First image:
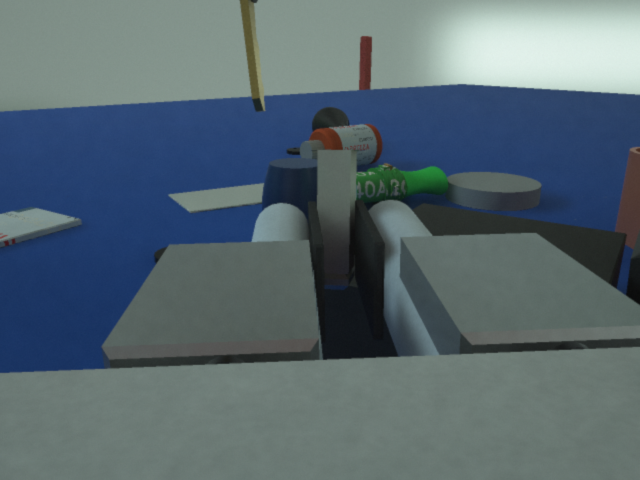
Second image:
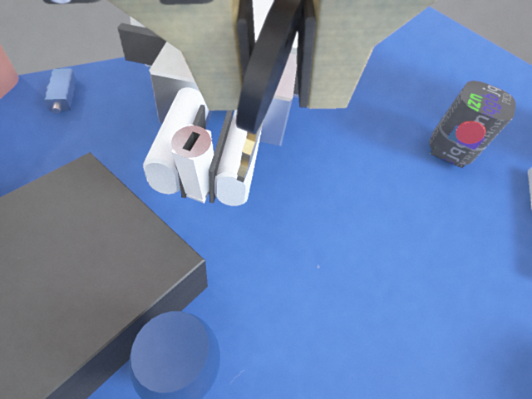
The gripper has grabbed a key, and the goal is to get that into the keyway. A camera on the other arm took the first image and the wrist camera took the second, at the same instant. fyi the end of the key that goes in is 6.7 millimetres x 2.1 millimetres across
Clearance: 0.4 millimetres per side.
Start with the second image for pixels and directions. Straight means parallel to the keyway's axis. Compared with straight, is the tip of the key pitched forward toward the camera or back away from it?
The tip is pitched back away from the camera.

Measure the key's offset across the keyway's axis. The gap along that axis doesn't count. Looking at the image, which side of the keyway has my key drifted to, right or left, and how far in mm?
Right, 12.9 mm

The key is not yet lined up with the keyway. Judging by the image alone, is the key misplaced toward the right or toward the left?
Toward the right

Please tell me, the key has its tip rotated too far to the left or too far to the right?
Too far to the left.

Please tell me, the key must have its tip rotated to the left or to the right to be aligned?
To the right.

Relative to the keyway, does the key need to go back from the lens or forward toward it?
Back from the lens, 21.6 mm.

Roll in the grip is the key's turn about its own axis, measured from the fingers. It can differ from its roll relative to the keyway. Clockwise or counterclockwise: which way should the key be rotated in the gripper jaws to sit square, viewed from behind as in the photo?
Counterclockwise

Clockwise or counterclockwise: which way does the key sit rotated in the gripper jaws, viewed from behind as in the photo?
Clockwise

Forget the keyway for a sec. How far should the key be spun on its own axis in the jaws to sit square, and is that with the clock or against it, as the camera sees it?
19 degrees against the clock
